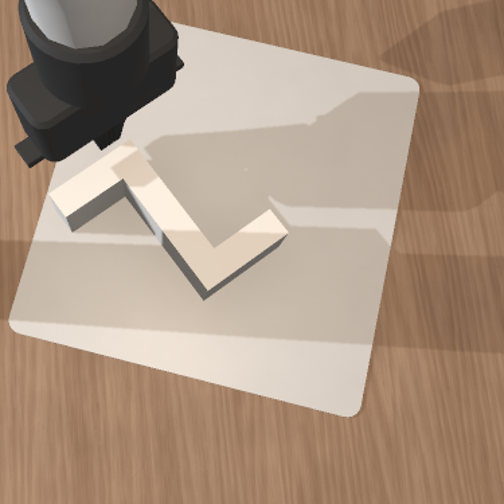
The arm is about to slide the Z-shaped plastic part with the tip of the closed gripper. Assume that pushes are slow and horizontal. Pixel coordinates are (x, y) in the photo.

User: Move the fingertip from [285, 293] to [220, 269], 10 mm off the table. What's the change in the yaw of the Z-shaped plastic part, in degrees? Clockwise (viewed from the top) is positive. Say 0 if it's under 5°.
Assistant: 0
